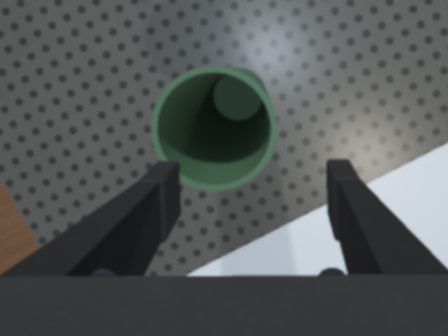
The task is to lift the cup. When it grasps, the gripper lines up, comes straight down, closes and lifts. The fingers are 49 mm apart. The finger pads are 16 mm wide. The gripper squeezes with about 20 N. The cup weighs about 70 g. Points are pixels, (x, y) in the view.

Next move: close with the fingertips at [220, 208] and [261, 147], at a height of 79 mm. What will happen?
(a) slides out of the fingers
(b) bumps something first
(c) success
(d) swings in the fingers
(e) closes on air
b
